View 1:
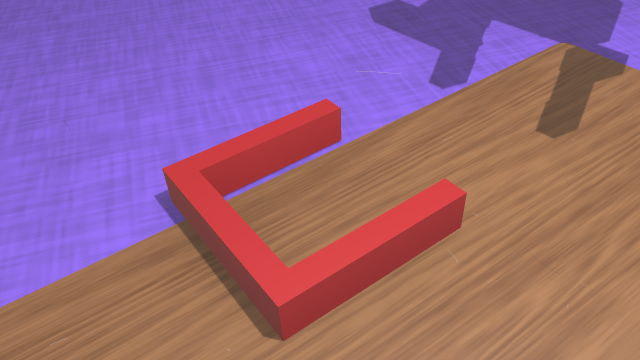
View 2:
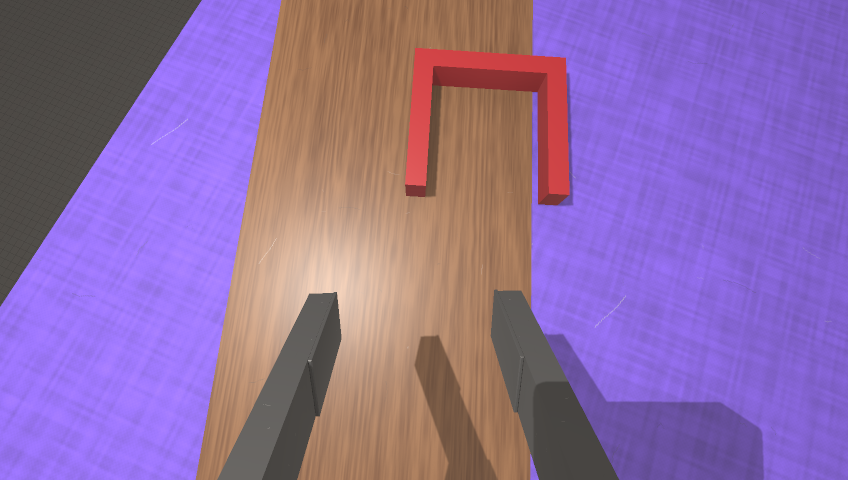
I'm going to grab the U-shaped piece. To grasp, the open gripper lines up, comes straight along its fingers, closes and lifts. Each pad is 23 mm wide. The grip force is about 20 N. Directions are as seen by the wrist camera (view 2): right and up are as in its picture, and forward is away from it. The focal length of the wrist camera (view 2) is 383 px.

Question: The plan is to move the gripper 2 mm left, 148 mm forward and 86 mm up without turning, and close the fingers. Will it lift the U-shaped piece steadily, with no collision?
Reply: Yes.

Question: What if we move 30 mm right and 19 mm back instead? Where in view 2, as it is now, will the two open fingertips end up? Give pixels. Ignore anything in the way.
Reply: (409, 325) and (581, 322)

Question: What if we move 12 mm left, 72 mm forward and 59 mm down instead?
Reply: (345, 389) and (450, 387)

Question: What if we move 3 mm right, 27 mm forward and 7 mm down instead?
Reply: (357, 319) and (488, 317)

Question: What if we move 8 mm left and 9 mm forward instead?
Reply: (326, 311) and (470, 309)

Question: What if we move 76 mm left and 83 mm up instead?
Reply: (158, 116) and (312, 115)

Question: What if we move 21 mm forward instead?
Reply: (349, 306) and (484, 304)

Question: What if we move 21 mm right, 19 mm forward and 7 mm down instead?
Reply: (392, 322) and (529, 320)
